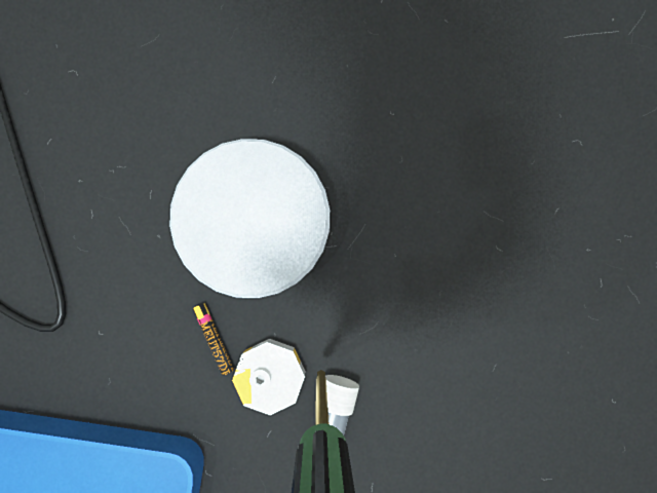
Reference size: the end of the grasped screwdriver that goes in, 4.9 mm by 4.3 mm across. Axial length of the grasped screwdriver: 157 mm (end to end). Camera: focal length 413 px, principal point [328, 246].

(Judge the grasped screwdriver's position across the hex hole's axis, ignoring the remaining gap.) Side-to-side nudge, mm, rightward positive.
-30.3 mm

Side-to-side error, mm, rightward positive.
30.3 mm

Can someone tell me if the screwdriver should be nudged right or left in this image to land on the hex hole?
It should be nudged left.

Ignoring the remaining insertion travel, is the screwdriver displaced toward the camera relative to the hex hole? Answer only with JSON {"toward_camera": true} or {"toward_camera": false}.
{"toward_camera": true}

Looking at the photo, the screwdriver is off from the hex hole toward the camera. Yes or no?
Yes
